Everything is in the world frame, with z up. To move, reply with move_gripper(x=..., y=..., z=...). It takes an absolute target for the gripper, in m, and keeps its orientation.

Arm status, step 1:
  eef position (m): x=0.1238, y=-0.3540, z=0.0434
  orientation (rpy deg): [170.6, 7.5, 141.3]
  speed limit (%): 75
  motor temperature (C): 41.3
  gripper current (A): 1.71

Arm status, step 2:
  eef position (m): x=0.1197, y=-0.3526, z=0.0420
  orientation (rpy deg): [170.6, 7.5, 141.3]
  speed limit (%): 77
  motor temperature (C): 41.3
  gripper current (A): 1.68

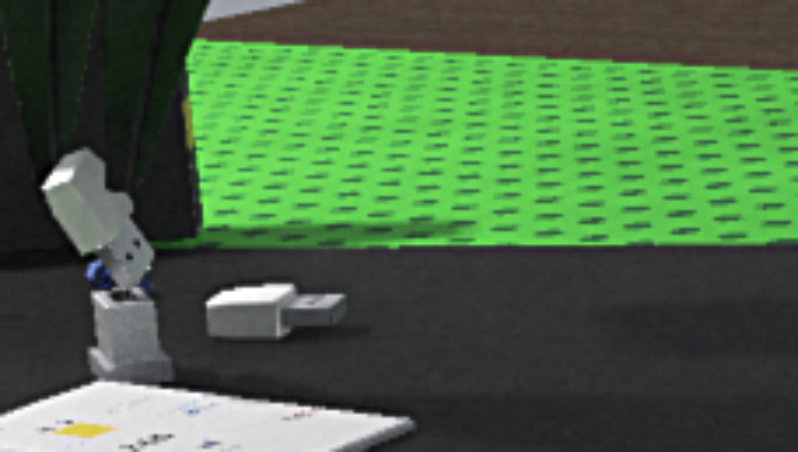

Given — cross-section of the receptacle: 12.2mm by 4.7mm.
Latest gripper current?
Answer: 1.68 A

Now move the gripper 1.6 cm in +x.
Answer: move_gripper(x=0.1357, y=-0.3526, z=0.0420)

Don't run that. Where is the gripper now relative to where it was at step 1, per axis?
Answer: x=-0.0041, y=0.0014, z=-0.0014
